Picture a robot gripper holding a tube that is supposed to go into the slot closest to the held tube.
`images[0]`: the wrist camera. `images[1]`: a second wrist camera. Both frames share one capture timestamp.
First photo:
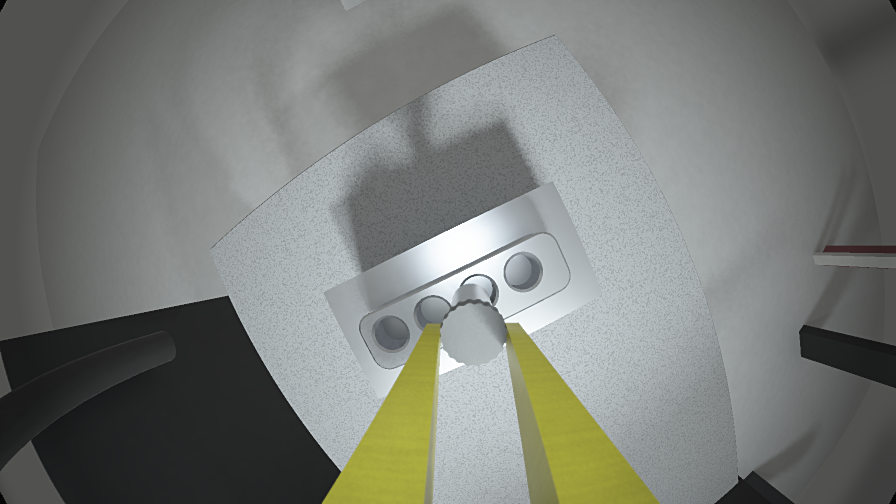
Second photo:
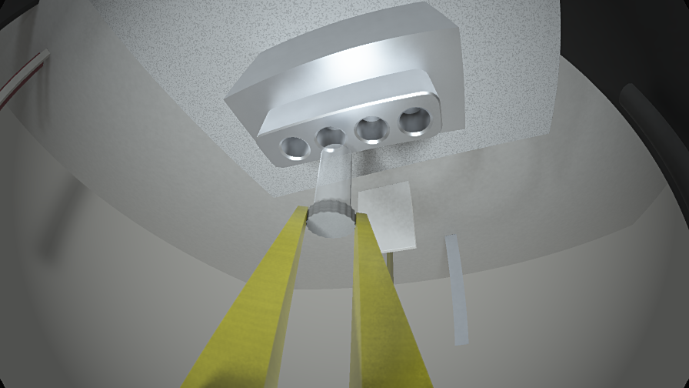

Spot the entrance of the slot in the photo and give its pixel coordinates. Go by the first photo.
[478, 294]
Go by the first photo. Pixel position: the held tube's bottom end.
[470, 301]
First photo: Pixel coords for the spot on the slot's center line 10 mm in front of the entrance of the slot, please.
[479, 296]
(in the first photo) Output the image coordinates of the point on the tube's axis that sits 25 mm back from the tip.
[471, 313]
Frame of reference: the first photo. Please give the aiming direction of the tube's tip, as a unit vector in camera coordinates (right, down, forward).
[0.05, -0.08, 1.00]
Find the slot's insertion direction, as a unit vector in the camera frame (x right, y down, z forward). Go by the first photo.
[0.04, -0.01, 1.00]
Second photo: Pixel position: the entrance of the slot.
[331, 139]
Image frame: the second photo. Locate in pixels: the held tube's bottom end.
[336, 155]
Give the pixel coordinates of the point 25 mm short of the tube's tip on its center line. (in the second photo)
[334, 182]
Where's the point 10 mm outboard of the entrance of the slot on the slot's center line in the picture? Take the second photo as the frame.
[329, 149]
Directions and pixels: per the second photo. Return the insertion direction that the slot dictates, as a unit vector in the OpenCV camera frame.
[0.05, -0.81, 0.58]
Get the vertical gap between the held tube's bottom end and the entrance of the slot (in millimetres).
16
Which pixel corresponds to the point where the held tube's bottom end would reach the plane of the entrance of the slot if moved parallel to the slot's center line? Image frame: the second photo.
[338, 138]
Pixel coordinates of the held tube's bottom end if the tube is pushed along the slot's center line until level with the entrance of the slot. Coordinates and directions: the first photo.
[470, 297]
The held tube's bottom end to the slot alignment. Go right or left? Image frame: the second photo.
left
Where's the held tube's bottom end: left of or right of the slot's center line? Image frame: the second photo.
right
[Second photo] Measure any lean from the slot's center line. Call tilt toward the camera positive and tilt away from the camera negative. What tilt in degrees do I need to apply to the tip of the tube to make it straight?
+4.3°
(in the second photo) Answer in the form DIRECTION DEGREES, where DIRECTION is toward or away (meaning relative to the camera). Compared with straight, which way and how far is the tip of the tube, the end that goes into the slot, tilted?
away 4.3
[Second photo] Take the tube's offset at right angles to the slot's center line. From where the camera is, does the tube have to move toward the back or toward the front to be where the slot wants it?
back
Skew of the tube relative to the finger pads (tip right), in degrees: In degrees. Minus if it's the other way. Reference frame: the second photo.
-1.7
